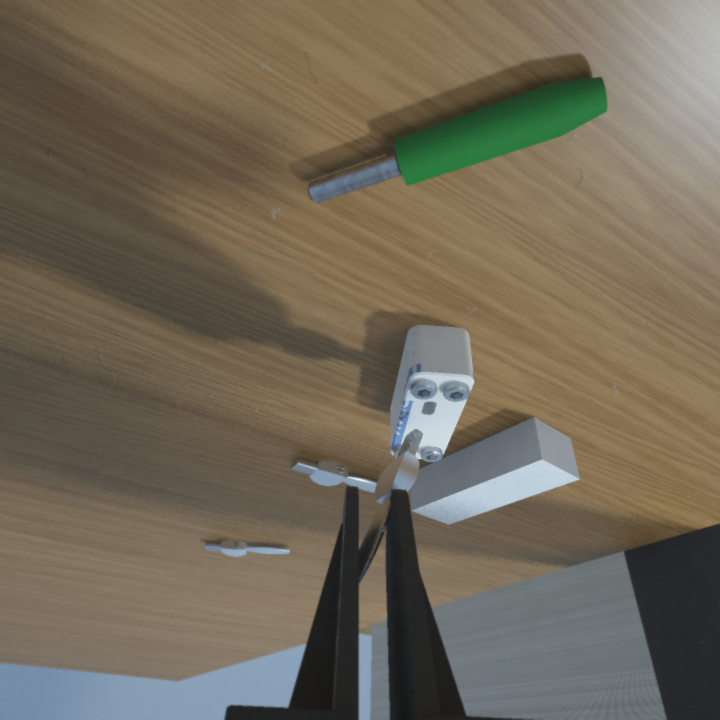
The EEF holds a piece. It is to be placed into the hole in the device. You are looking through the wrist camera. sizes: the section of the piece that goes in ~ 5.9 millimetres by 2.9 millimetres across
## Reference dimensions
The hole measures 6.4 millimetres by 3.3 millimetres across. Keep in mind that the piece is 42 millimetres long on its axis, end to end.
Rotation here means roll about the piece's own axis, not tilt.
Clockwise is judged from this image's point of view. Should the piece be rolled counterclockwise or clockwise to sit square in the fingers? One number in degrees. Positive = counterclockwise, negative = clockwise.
24
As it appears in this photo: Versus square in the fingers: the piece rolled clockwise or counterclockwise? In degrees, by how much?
24° clockwise
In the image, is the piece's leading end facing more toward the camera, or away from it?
away
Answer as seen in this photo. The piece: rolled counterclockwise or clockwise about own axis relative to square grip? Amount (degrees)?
24° clockwise
